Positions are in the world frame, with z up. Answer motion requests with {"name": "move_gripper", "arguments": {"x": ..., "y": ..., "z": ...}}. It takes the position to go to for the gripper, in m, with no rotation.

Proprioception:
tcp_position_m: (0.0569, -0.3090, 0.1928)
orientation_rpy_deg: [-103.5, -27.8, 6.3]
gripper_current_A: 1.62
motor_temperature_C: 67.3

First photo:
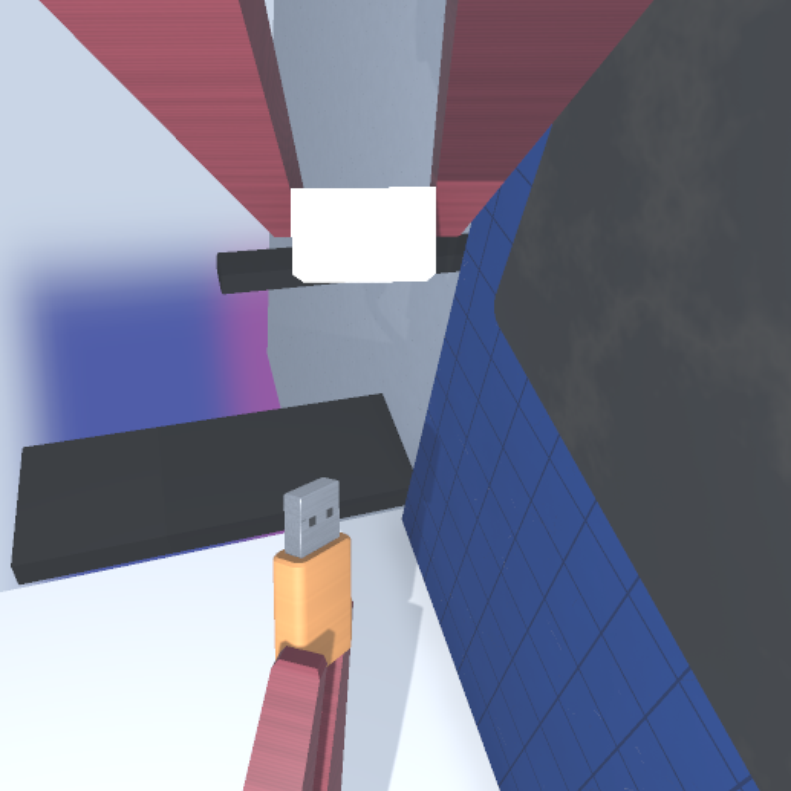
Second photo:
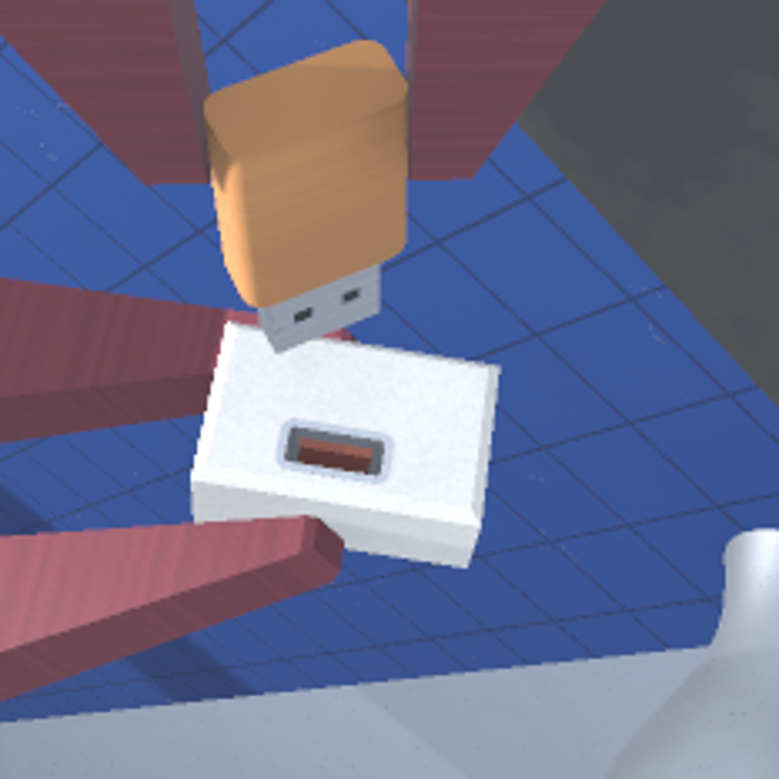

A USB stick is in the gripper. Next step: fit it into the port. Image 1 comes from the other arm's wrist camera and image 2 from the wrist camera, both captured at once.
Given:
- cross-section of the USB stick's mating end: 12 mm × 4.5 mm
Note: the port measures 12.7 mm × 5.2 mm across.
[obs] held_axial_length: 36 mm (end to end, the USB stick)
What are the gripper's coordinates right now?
(0.0569, -0.3090, 0.1928)
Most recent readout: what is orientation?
[-103.5, -27.8, 6.3]
